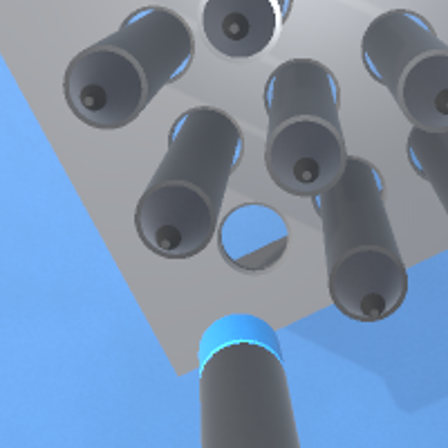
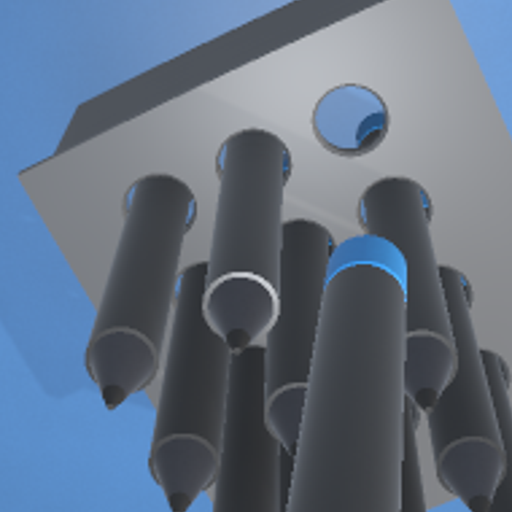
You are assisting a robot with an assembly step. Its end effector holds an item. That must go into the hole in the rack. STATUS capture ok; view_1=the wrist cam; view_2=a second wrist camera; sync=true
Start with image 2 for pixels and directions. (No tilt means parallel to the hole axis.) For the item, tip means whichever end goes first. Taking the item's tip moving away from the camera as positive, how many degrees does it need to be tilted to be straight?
-3°
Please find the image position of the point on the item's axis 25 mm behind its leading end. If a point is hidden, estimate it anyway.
x=358, y=357
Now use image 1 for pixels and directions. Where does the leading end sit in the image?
x=239, y=349
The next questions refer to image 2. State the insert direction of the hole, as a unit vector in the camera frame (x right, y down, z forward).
[-0.03, -0.51, 0.86]
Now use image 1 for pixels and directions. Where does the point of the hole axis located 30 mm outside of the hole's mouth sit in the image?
x=248, y=290
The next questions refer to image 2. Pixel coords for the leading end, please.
x=367, y=269
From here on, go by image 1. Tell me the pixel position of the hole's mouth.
x=254, y=239
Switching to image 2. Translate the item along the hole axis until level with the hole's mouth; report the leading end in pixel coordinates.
x=350, y=124
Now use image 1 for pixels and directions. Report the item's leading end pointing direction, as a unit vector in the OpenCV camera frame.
[-0.12, -0.32, 0.94]
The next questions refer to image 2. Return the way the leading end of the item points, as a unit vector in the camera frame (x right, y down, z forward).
[0.05, -0.48, 0.88]
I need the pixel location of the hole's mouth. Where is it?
x=350, y=120
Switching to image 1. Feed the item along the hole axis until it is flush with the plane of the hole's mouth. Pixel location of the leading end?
x=253, y=235
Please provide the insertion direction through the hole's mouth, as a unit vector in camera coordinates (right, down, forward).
[-0.04, -0.28, 0.96]
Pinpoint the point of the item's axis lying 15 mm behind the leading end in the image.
x=245, y=399
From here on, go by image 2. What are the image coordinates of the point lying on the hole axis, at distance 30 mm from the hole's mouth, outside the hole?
x=357, y=185
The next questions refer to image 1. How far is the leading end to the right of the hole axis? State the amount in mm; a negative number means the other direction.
0
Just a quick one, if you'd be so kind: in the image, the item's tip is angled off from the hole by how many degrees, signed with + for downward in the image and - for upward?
-2°
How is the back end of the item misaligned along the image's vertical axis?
Tilted down
